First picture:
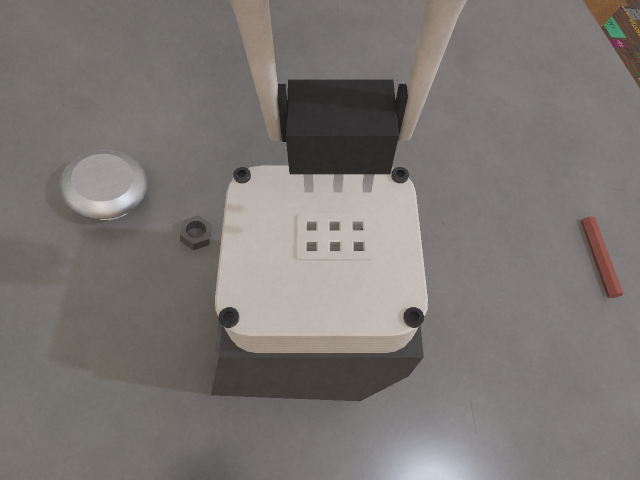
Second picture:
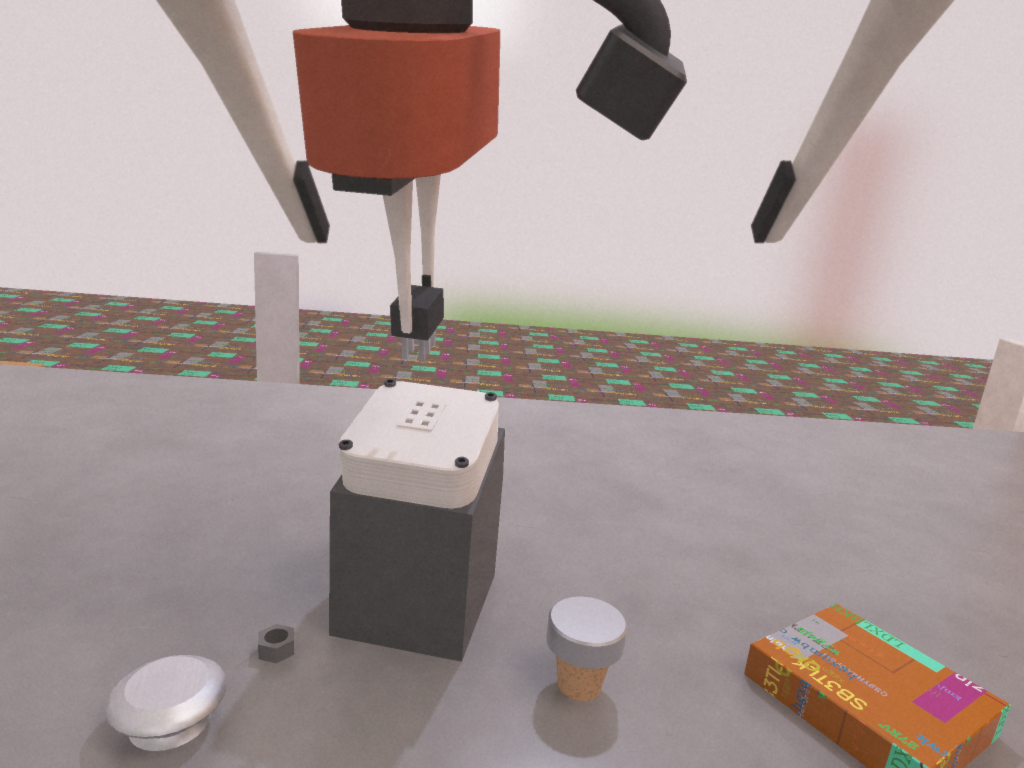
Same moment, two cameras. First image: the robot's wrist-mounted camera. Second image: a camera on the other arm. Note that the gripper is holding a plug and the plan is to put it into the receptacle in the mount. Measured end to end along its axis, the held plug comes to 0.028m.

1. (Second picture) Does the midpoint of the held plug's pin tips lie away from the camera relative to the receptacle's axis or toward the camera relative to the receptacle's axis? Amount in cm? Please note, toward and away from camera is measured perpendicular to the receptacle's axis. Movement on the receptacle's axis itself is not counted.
0.00 cm
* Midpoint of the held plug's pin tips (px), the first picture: [337, 176]
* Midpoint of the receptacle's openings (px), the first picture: [334, 235]
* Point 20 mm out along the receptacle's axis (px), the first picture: [336, 204]
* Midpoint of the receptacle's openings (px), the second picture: [422, 413]
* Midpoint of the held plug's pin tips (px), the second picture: [419, 351]
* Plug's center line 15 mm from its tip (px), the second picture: [418, 322]
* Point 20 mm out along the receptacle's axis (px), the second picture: [421, 377]
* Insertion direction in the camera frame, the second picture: [-0.04, 0.87, 0.50]
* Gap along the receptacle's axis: 3.41 cm
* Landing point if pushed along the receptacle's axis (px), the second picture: [421, 413]
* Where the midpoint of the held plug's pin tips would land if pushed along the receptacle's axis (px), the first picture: [334, 234]
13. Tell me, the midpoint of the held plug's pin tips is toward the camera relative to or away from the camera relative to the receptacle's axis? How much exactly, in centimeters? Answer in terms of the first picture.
0.04 cm away
